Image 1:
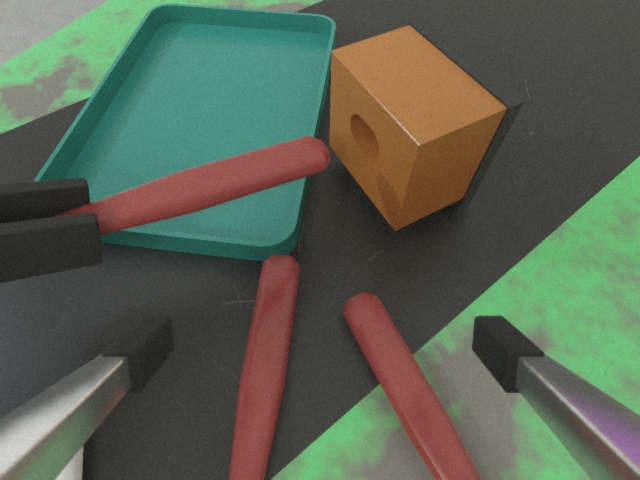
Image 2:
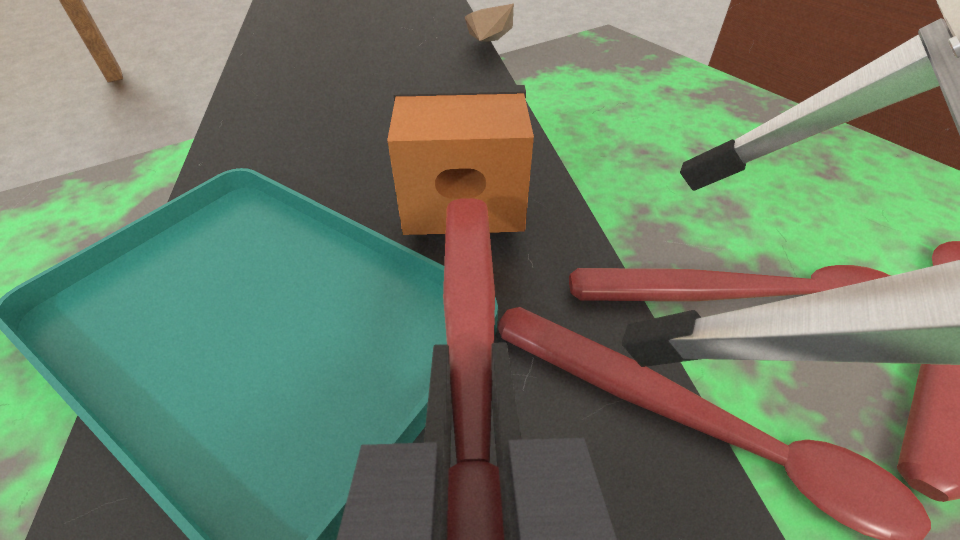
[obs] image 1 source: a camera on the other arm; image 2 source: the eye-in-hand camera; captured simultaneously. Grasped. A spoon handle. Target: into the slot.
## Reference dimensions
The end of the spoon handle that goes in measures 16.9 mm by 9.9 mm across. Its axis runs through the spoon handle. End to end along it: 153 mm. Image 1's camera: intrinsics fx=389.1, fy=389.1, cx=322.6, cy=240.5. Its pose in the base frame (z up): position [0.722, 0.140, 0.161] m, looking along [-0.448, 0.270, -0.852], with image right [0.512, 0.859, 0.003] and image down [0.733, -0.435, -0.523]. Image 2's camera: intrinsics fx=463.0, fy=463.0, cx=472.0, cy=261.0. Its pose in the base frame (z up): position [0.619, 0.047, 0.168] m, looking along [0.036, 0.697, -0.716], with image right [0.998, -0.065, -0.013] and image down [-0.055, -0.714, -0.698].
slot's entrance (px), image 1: [364, 138]
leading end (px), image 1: [324, 150]
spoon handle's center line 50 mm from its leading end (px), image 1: [202, 187]
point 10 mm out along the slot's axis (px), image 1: [344, 146]
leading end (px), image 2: [466, 204]
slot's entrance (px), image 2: [460, 183]
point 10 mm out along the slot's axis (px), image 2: [460, 197]
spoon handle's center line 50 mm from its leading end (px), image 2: [468, 284]
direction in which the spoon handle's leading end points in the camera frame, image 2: [-0.02, -0.63, 0.78]
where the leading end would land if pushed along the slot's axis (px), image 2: [466, 174]
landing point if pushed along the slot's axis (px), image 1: [368, 133]

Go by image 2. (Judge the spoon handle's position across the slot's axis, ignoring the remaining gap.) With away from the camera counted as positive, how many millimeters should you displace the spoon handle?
5.0 mm

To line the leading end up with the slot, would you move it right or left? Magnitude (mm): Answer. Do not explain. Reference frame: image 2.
left, 2.6 mm

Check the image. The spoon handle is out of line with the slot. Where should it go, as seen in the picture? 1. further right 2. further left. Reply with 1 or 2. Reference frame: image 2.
2

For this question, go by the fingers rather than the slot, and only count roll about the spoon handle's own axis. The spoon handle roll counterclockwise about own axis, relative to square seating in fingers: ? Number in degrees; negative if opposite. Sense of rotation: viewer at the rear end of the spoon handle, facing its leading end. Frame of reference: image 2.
0

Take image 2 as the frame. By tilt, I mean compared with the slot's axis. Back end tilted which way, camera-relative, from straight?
Toward the camera.

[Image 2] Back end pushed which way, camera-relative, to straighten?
Away from the camera.

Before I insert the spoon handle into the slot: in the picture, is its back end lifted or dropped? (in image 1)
Lifted

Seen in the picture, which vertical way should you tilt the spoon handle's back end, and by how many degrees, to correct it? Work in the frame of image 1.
Down, 4°
